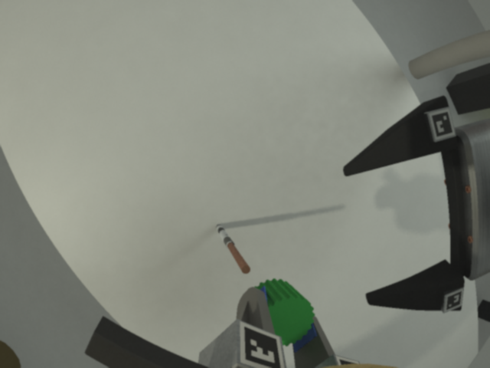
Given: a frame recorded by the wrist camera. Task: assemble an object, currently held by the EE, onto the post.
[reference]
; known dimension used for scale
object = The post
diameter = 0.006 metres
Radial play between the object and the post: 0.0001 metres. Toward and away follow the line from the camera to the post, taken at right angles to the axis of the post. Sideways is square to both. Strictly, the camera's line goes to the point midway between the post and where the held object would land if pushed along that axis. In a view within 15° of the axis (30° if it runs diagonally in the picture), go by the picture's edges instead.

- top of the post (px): x=246, y=269
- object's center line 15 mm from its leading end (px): x=282, y=316
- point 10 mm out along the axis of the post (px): x=249, y=275
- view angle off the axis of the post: 24 deg
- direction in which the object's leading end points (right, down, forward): [-0.22, 0.00, 0.97]
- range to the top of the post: 16.9 cm
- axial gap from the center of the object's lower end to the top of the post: 50 mm
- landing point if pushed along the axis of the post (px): x=248, y=268

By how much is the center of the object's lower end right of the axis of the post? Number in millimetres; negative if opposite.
2

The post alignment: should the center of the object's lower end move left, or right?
left

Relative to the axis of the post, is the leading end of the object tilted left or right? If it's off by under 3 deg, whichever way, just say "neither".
neither
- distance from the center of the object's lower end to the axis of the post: 2 mm
